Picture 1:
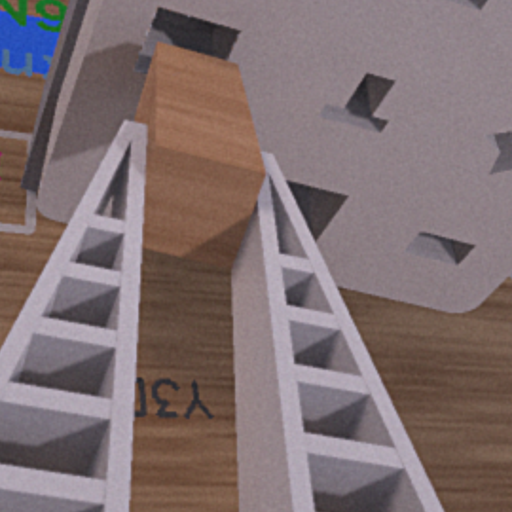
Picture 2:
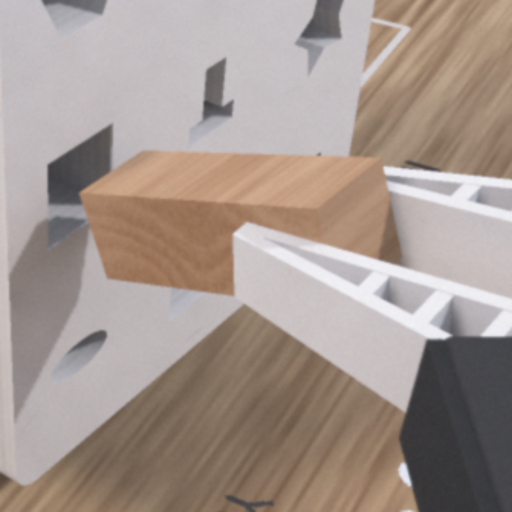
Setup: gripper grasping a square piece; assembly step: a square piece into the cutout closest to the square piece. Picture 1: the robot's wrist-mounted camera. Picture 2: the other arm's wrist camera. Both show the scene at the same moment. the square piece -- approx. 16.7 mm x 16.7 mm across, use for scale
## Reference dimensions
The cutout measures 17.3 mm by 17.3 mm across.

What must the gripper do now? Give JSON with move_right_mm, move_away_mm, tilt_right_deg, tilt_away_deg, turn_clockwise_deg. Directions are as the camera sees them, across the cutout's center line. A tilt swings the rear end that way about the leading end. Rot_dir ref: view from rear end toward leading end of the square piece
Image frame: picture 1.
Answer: {"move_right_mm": -0.4, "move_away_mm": -2.8, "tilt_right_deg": -3, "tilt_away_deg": 22, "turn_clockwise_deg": 2}
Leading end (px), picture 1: (185, 90)
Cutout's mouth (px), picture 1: (185, 51)
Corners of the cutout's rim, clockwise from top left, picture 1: (158, 7), (240, 31), (211, 90), (134, 69)
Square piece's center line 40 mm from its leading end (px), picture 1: (192, 180)
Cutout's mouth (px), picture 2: (80, 186)
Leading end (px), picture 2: (124, 214)
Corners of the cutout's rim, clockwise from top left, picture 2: (48, 165), (112, 124), (110, 206), (49, 248)
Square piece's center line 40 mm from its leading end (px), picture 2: (310, 229)
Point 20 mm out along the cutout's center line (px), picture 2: (172, 228)
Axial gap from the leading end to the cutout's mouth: 9 mm
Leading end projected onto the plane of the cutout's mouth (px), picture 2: (84, 195)
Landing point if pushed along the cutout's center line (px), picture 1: (187, 61)
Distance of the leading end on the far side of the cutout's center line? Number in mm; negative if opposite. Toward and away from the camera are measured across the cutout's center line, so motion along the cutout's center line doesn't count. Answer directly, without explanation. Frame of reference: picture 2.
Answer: 3
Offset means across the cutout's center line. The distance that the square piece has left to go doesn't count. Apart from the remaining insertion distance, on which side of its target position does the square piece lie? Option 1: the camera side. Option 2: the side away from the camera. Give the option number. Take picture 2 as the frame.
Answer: 2
